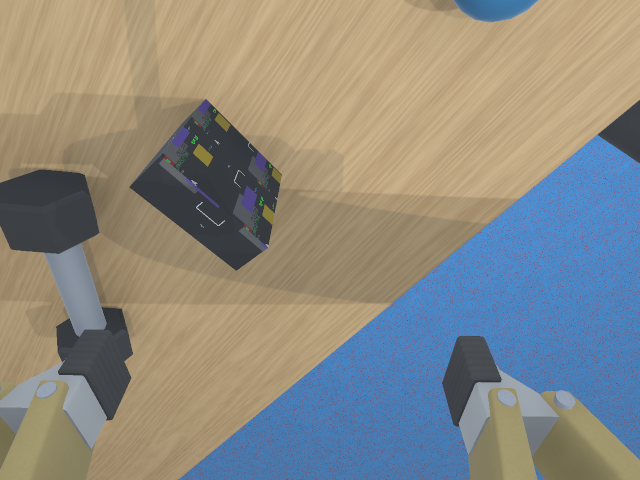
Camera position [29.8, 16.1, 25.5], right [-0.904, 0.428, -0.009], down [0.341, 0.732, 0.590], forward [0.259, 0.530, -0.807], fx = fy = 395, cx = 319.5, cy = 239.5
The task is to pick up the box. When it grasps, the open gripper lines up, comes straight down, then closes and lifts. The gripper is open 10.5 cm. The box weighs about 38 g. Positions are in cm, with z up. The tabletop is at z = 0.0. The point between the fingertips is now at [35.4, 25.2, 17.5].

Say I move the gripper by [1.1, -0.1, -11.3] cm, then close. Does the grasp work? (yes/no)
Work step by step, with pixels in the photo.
Open fingertips: [189, 192] and [376, 195]
Their height above the table: 6.2 cm
Way in: a finger hits the box at [168, 194].
Answer: no

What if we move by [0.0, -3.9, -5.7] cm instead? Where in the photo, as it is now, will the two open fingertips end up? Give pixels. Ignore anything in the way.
[112, 174] and [385, 179]

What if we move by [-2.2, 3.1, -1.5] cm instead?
[240, 353] and [516, 358]

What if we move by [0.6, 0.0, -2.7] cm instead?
[140, 301] and [416, 305]

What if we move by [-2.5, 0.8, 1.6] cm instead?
[188, 395] and [559, 402]
